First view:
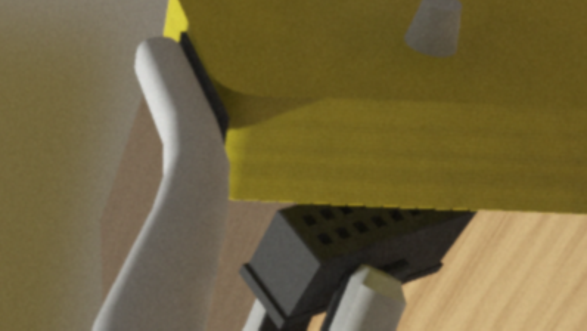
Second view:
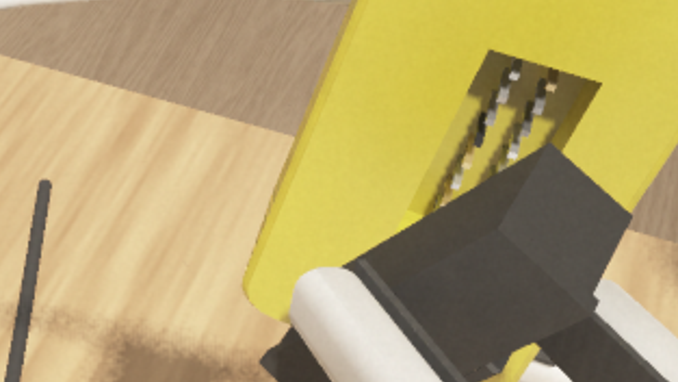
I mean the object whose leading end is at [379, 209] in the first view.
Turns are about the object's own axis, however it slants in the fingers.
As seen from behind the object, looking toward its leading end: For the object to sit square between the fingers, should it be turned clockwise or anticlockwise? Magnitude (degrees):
Anticlockwise, 25°
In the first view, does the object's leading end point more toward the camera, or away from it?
Toward
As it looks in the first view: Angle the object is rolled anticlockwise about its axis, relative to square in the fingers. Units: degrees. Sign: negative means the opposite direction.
+25
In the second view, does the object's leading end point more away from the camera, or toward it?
Away
